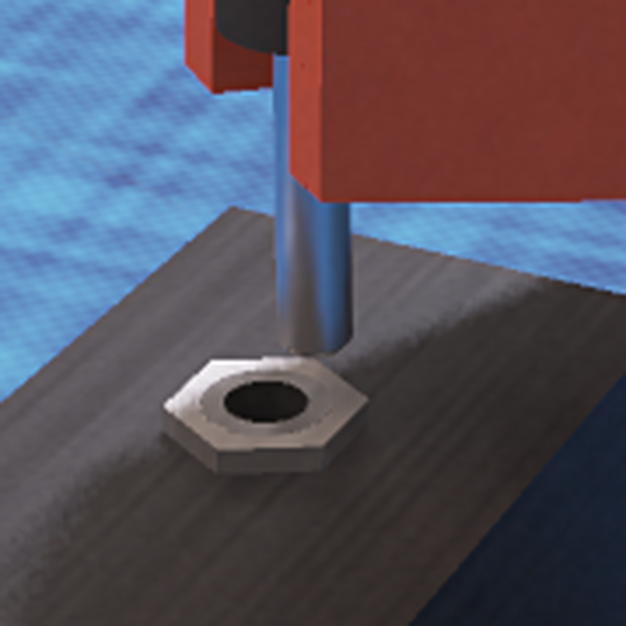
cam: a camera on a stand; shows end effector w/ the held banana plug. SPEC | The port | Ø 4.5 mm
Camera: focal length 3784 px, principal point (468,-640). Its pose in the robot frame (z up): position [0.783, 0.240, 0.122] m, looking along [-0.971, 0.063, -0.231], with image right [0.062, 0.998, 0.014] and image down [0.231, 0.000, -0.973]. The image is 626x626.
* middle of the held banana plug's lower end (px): (314,346)
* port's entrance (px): (266,402)
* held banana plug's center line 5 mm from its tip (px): (313,257)
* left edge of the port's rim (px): (223,402)
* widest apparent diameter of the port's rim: 85 px
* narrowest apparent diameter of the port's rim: 42 px
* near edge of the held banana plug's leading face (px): (314,358)
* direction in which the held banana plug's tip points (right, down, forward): [0.00, 0.98, 0.20]
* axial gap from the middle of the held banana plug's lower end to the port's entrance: 2.6 mm
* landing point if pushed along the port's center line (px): (314,391)
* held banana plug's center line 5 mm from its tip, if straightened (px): (315,258)
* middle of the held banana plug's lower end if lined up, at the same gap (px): (266,357)
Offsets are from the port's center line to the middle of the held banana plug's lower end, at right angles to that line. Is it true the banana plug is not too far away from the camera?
No
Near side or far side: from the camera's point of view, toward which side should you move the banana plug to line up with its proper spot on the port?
Near side
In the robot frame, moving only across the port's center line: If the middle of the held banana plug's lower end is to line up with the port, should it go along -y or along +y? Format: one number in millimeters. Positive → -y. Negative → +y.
2.5
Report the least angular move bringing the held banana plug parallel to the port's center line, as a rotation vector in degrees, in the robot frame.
[-1, 2, 0]
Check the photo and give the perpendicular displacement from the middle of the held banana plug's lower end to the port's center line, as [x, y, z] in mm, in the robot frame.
[1.0, -2.5, 0.0]
